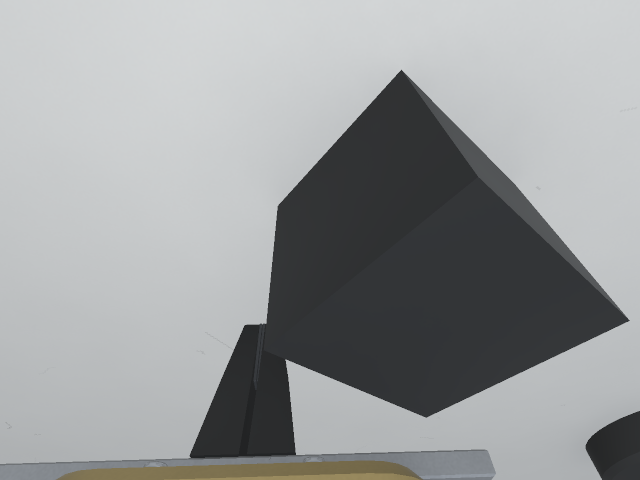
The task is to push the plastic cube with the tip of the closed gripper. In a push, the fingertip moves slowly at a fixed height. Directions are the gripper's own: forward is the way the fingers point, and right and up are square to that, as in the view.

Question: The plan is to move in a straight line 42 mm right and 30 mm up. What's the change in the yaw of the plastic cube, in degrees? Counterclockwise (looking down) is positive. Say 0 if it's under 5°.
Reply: 31
